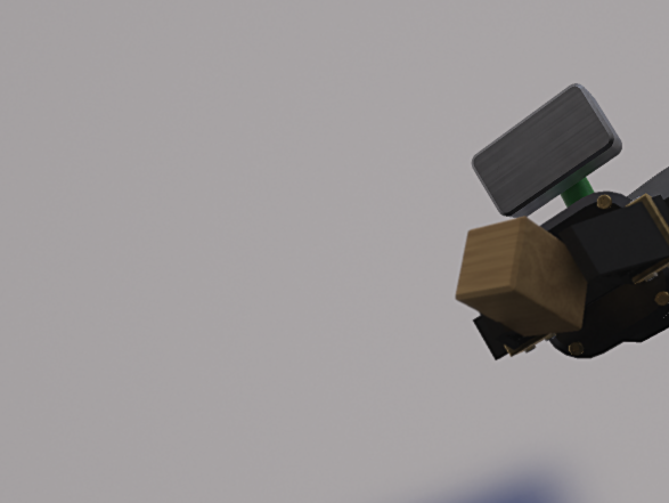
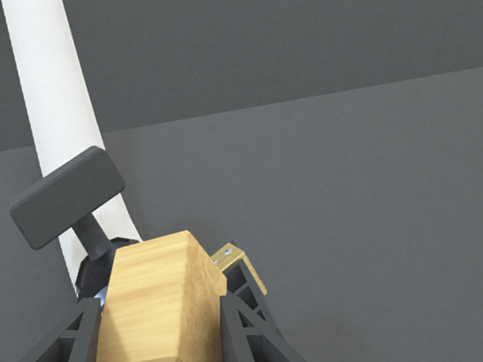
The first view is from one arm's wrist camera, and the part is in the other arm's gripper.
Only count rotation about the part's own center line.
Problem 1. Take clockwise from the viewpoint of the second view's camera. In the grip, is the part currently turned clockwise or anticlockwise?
anticlockwise
